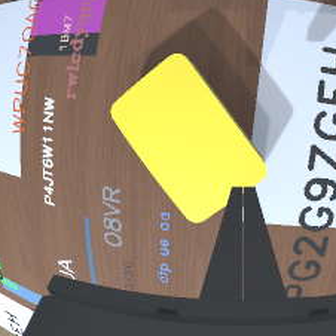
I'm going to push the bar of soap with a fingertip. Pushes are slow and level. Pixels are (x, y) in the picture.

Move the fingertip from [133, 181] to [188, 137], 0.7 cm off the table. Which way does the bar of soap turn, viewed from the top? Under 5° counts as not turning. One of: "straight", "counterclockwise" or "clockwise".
straight
